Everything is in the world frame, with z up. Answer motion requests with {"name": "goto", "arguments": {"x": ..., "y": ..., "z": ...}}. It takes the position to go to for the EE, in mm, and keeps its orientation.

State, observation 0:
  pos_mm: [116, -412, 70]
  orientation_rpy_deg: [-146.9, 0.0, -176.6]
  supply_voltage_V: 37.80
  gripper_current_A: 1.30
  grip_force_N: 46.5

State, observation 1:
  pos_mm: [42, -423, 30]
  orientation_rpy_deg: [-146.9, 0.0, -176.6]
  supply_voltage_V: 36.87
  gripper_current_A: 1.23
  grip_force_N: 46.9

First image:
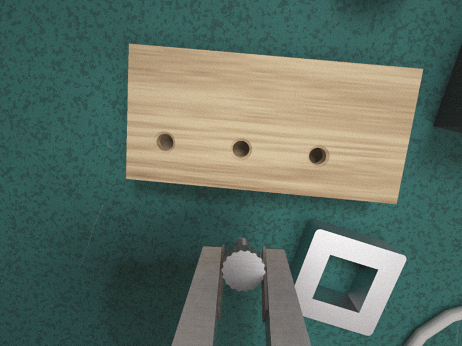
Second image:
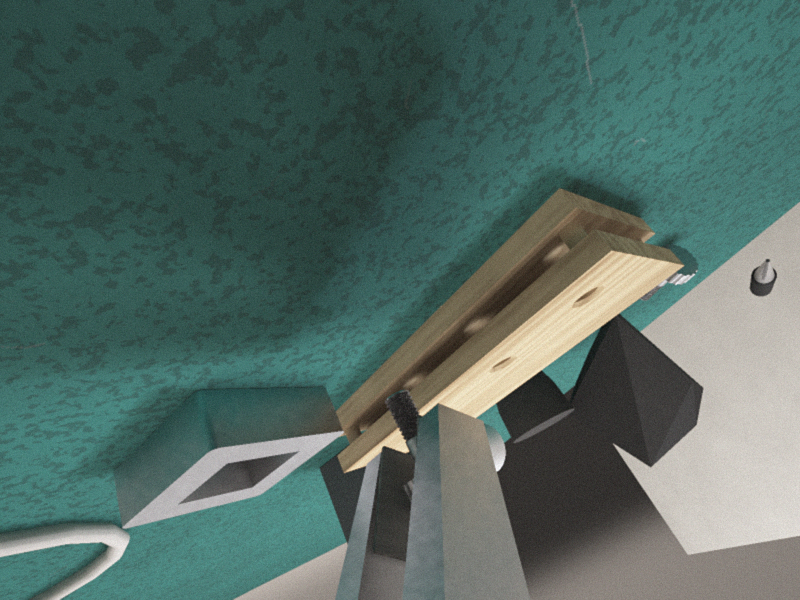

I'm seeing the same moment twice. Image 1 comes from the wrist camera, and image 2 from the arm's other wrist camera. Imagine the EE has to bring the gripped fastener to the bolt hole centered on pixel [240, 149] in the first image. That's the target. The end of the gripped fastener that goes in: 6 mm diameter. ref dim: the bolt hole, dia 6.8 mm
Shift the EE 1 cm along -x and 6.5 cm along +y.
{"name": "goto", "arguments": {"x": 32, "y": -358, "z": 30}}
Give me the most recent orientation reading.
[-146.9, 0.0, -176.6]
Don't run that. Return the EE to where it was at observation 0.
{"name": "goto", "arguments": {"x": 116, "y": -412, "z": 70}}
